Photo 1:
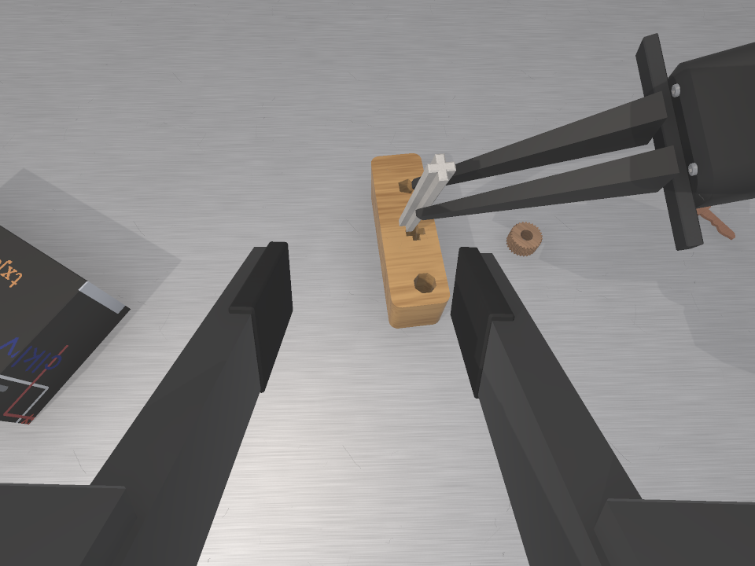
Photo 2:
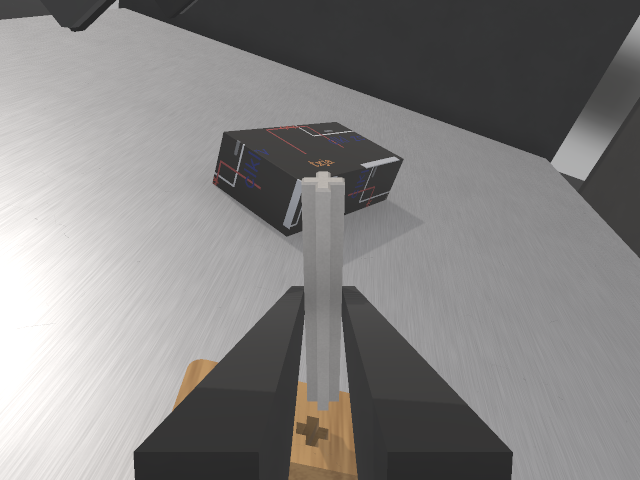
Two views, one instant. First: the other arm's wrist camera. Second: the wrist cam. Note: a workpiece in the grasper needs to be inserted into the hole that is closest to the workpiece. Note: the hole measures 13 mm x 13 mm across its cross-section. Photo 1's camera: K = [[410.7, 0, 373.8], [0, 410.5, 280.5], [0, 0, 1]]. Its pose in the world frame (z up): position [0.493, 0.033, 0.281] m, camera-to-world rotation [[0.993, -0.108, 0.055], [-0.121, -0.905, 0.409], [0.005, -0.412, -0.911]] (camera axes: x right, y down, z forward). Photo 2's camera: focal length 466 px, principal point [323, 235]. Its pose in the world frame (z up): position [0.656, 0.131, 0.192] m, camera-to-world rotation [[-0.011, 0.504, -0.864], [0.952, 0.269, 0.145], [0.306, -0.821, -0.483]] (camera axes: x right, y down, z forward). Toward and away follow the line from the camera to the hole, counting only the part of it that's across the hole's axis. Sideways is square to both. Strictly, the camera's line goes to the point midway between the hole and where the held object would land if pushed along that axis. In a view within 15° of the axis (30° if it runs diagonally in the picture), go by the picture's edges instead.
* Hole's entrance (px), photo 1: [415, 232]
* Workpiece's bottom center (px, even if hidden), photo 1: [408, 222]
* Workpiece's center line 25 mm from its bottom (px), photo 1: [414, 211]
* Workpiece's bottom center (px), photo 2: [323, 398]
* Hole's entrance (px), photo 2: [312, 431]
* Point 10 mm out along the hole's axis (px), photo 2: [320, 414]
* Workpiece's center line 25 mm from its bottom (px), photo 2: [323, 351]
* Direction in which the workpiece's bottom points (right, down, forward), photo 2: [0.00, 0.85, 0.53]
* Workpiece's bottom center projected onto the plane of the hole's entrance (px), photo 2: [313, 418]
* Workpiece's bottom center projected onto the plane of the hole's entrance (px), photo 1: [406, 232]

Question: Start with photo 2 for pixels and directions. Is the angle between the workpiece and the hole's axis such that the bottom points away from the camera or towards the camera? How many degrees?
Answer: 8° away

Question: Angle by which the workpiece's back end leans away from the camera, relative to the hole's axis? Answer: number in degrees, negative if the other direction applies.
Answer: -8

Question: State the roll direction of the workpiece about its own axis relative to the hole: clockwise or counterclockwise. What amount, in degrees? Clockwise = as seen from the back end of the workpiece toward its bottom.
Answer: 1° counterclockwise

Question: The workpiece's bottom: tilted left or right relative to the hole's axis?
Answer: Right

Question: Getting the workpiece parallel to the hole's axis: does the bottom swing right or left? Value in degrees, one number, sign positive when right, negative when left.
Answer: -16

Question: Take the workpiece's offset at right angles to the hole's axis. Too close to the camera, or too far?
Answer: Too far.

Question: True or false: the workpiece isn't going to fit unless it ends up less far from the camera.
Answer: True

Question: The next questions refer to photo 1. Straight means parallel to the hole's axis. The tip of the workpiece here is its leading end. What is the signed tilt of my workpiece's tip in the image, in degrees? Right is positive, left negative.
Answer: -7°

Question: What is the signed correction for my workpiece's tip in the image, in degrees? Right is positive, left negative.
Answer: 7°
